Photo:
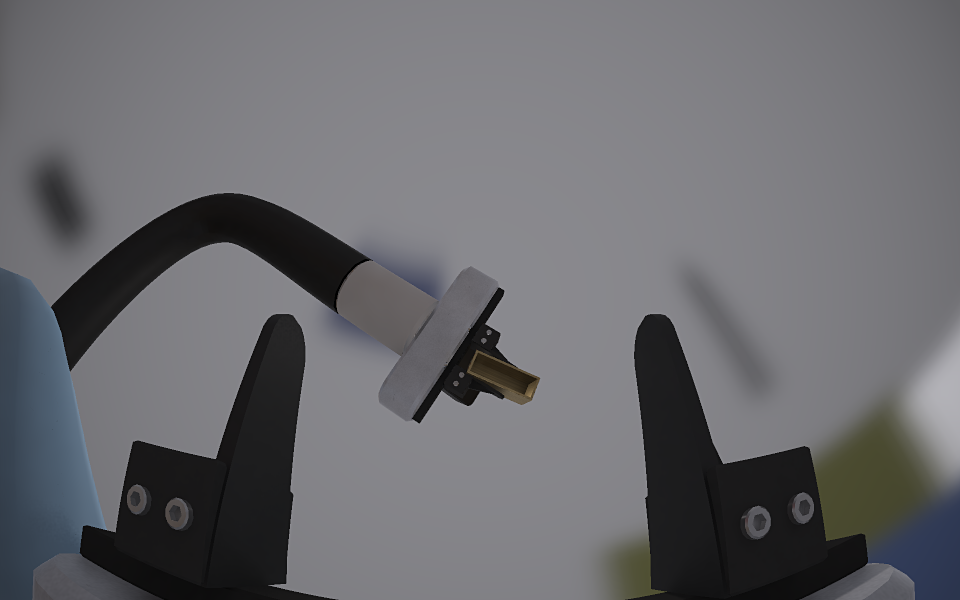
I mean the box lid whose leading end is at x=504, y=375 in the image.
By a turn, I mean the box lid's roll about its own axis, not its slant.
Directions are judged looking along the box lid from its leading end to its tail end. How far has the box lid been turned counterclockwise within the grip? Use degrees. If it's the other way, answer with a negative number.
8.5
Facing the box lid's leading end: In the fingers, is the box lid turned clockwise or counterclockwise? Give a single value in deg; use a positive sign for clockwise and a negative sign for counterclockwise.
-8.5
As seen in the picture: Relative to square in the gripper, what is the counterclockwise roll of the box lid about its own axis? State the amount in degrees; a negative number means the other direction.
8.5
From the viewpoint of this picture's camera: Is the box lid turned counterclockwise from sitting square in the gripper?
yes
